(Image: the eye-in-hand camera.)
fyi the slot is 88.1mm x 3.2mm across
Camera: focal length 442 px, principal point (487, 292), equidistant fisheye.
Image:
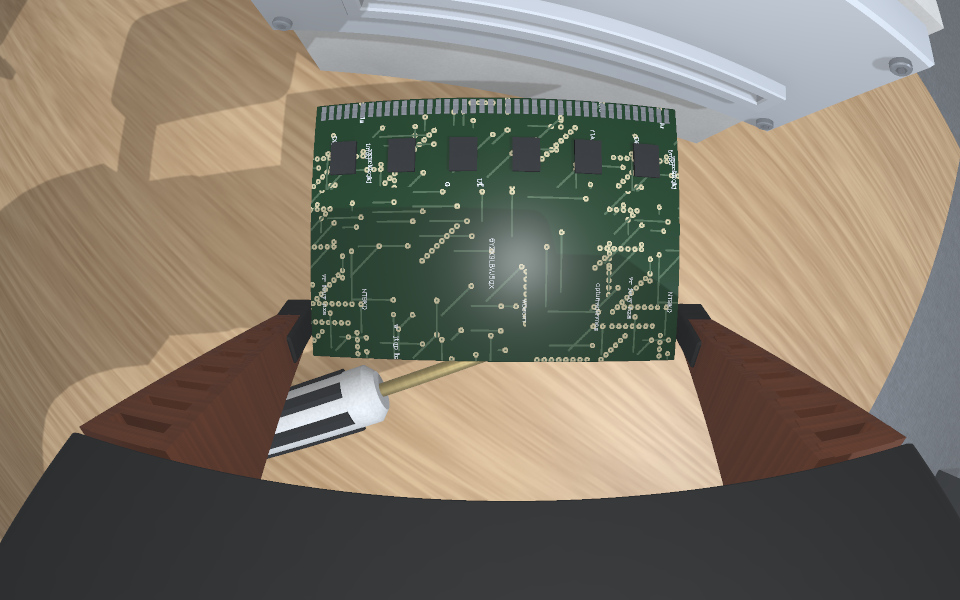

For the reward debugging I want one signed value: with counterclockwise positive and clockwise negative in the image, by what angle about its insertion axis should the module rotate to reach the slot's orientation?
-5°

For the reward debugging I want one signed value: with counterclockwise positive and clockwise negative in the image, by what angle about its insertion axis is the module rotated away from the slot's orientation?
5°

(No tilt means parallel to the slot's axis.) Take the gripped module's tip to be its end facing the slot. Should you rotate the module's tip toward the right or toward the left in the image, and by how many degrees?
Toward the right, 9°

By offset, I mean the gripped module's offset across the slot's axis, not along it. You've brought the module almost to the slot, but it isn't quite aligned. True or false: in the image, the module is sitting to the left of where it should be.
True

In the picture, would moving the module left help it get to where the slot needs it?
No

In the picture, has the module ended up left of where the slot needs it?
Yes

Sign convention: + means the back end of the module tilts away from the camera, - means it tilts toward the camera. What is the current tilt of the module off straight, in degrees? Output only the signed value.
+2

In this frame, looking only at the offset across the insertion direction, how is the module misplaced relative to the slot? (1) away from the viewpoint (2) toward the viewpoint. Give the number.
1

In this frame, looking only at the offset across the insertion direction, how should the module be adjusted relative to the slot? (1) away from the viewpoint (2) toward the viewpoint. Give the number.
2

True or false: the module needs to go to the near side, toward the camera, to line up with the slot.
True
